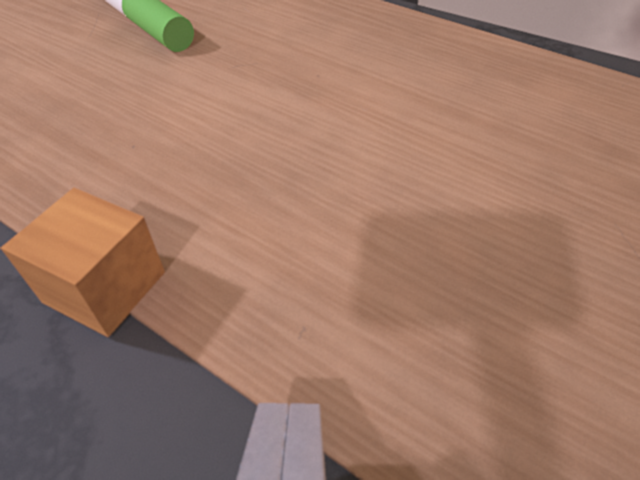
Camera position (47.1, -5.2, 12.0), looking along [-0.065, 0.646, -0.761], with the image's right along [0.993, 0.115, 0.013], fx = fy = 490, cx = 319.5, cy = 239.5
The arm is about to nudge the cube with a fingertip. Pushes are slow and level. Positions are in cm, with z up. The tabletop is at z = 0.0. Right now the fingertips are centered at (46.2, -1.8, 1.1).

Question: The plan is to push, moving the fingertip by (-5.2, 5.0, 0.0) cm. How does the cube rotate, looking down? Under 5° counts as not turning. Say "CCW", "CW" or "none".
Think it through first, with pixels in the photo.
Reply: The push goes from (289, 444) to (135, 244).
In the photo, it goes mostly up.
The center of mass is at (90, 261).
The push's line passes right of the center of mass.
Pushing up, right of the center of mass, turns it counterclockwise.
Answer: CCW
